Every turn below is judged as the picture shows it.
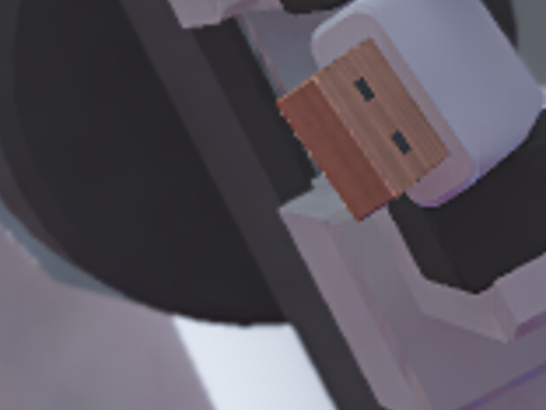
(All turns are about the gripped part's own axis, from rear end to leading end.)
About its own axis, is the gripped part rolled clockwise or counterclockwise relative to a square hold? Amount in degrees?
8° counterclockwise
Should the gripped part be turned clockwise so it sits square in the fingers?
Yes
